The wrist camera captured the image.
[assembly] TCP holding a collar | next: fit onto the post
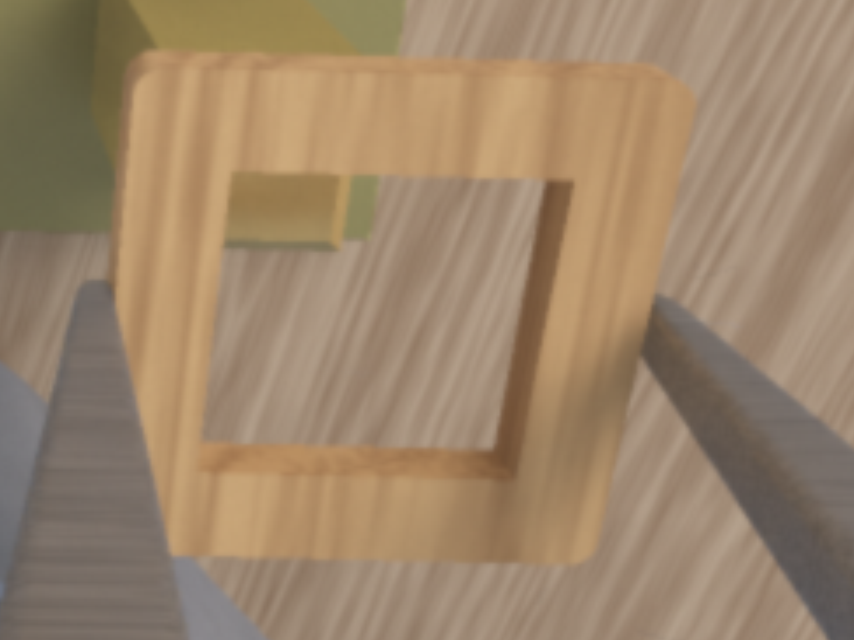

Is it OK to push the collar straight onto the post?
Yes. It's lined up and straight, so push it straight on.
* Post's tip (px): (256, 161)
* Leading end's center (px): (361, 305)
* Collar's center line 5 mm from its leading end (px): (375, 326)
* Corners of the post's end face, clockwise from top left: (180, 76), (353, 81), (330, 242), (163, 237)
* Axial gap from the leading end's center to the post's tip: 41.9 mm
